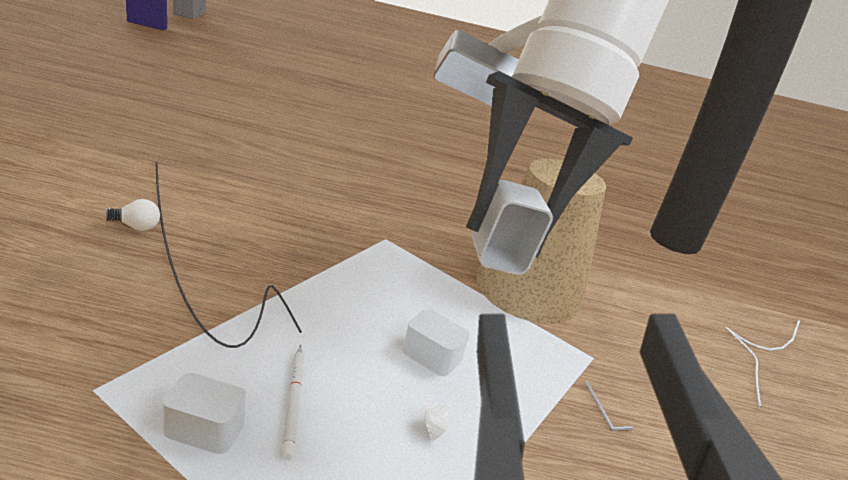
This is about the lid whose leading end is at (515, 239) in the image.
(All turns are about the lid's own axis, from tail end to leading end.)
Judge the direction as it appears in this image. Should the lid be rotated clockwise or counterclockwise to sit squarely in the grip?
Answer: clockwise
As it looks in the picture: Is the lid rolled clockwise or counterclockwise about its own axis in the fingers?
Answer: counterclockwise
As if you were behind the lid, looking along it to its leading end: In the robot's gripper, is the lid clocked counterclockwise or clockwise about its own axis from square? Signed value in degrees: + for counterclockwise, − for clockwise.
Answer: -7.3
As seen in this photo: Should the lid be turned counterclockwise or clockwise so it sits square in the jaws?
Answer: clockwise
